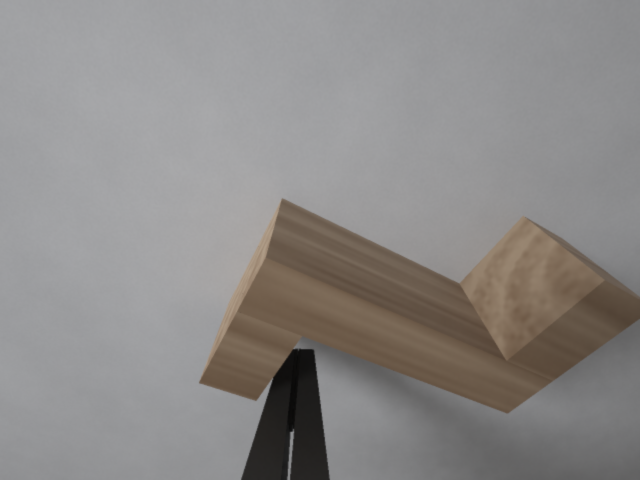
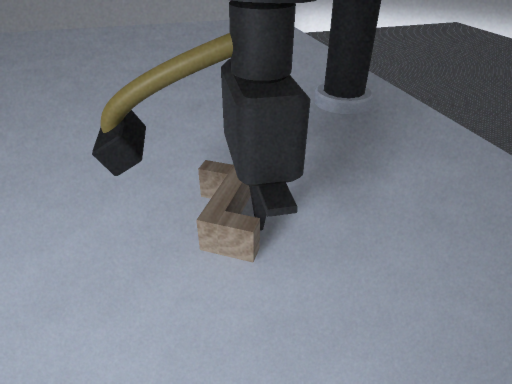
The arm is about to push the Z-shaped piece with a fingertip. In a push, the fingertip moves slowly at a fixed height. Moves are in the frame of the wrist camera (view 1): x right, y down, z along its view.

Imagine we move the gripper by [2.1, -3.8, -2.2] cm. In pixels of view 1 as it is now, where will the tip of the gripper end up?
[364, 247]

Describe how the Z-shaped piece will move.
It slides, and turns clockwise by about 30° (seen from above).

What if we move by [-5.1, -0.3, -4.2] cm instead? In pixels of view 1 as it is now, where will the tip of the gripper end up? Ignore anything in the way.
[61, 406]

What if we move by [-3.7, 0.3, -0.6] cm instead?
[189, 368]
